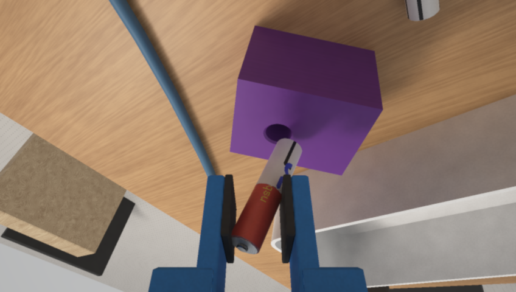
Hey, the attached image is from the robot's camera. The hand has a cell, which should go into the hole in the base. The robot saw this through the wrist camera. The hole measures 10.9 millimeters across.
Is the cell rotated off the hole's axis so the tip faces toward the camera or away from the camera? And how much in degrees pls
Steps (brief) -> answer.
If it were straight, the cell would be seen about 50° from end-on
It's seen about 50° from end-on
Its tail end leans 50 - 50 = 0°
Final answer: 0 deg
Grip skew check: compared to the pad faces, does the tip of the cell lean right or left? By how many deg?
23 deg right
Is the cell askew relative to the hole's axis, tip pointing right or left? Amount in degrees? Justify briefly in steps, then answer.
Tip at (289, 147)
30 mm back along its center line: (260, 209)
If it were straight, that would be at (281, 215)
The difference has a component of 21.3 px left
At about 2.97 px/mm, that's 21.3 / 2.97 = 7.2 mm
Its tail end leans asin(7.2 / 30) = 14° that way, so its tip points right
Final answer: 14 deg right
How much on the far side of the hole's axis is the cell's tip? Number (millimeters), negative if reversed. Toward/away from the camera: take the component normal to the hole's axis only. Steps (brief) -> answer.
Tip at (289, 147), hole at (278, 134)
Gap along the axis ≈ 5.9 mm
Pushed straight in, it lands at (290, 136)
Its miss has a component of 0.0 px away from the camera
Scale that way ≈ 1.64 px/mm
Offset = 0.0 / 1.64 = 0.0 mm
Final answer: 0.0
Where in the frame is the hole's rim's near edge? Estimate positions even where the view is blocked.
(279, 125)
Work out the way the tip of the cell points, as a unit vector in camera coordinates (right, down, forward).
[0.39, -0.69, 0.61]
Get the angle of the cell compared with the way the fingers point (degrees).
23
